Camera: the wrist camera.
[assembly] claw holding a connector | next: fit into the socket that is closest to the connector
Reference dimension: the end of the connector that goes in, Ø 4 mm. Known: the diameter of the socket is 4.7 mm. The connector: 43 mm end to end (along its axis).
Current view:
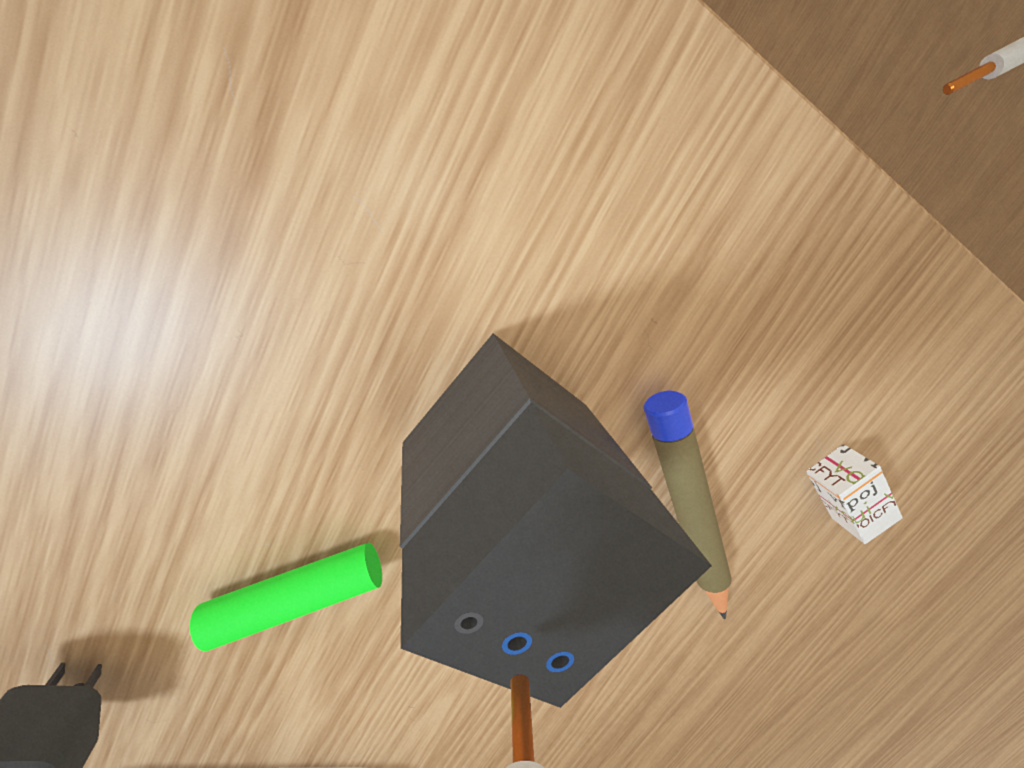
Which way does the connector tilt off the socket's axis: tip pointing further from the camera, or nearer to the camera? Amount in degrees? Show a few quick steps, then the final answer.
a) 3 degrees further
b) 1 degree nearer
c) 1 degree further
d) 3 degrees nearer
If it were straight, the connector would be seen about 57° from end-on
It's seen about 54° from end-on
Its rear end leans 57 - 54 = 3° nearer to the camera, so its tip points further from the camera
Final answer: a
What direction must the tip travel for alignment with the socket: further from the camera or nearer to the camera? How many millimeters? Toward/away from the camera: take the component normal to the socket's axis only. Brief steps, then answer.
Tip at (519, 678), socket at (517, 643)
Gap along the axis ≈ 9.3 mm
Pushed straight in, it lands at (511, 640)
Its miss has a component of 5.0 px nearer to the camera
Scale that way ≈ 2.89 px/mm
Offset = 5.0 / 2.89 = 1.7 mm
Final answer: Further, 1.7 mm
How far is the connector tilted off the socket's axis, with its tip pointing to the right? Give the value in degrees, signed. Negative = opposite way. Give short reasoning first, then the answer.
Tip at (519, 678)
10 mm back along its center line: (522, 727)
If it were straight, that would be at (530, 727)
The difference has a component of 8.7 px to the left
At about 5.2 px/mm, that's 8.7 / 5.2 = 1.7 mm
Its rear end leans asin(1.7 / 10) = 10° that way, so its tip points to the right
Final answer: +10
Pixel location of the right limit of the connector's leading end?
(526, 677)
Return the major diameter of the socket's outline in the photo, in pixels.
20 px
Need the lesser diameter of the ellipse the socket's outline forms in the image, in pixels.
13 px
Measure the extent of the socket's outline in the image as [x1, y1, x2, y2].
[507, 636, 526, 650]
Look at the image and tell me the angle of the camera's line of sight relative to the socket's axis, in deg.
54 degrees
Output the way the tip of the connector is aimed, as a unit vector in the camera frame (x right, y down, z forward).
[-0.03, -0.37, 0.93]
